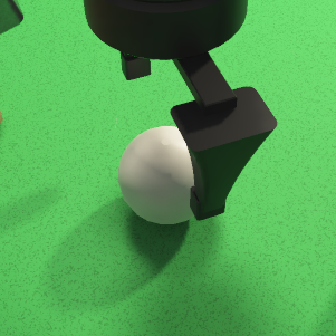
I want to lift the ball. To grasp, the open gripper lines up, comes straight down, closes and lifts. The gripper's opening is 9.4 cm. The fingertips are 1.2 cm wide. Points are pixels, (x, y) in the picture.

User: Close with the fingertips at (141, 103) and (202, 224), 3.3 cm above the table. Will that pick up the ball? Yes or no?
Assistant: Yes
